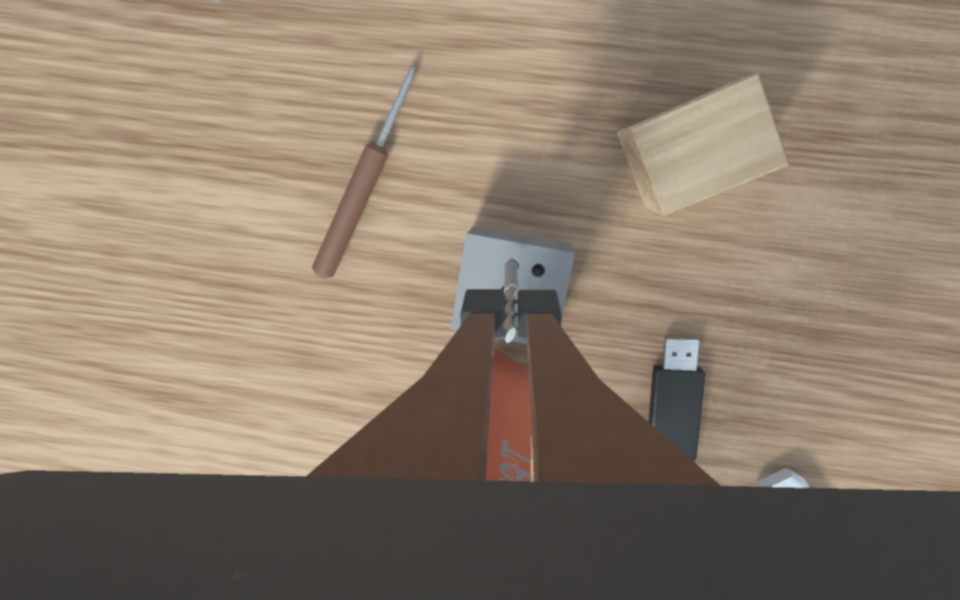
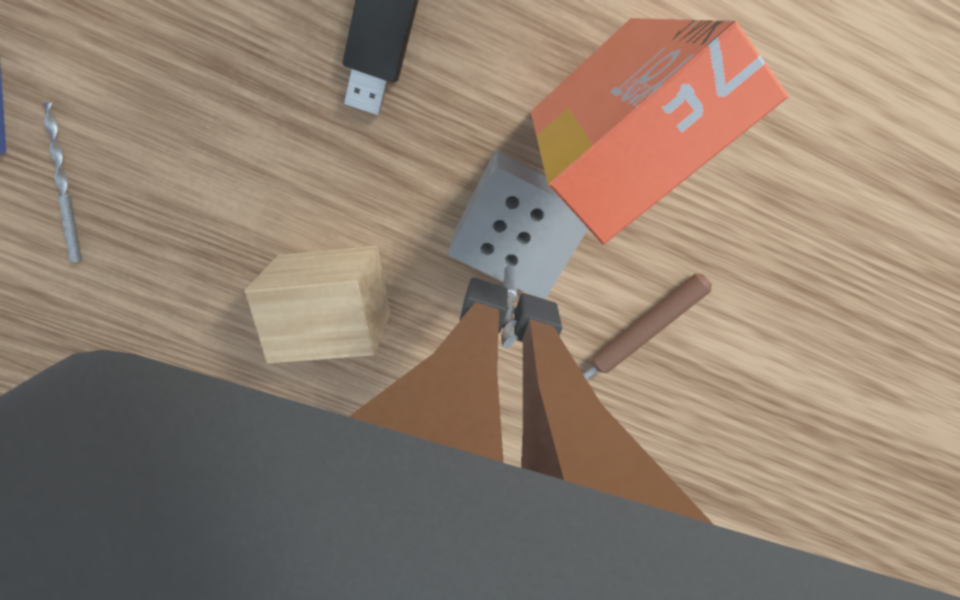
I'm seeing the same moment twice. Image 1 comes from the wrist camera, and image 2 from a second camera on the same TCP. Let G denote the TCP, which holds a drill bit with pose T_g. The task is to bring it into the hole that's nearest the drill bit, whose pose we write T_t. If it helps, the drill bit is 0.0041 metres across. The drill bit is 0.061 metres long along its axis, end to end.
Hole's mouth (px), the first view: (511, 265)
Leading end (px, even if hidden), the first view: (511, 265)
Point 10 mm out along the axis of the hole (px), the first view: (510, 270)
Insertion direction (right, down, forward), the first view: [0.09, -0.21, 0.97]
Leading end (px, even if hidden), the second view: (510, 270)
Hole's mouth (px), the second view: (511, 260)
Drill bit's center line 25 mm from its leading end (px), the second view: (509, 294)
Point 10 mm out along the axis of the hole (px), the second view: (511, 272)
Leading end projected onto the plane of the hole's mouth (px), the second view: (510, 263)
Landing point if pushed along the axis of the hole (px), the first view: (511, 262)
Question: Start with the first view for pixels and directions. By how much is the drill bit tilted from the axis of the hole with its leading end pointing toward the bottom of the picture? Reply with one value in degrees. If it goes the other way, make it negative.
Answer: -5.9
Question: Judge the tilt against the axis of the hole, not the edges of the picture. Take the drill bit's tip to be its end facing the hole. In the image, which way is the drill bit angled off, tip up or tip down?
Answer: Tip up
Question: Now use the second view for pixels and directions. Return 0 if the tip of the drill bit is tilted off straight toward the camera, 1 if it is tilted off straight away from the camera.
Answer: 1
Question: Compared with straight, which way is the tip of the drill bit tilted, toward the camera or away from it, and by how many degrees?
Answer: Away from the camera, 6.4°
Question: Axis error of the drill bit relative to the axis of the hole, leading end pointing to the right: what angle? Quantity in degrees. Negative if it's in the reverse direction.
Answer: +0.3
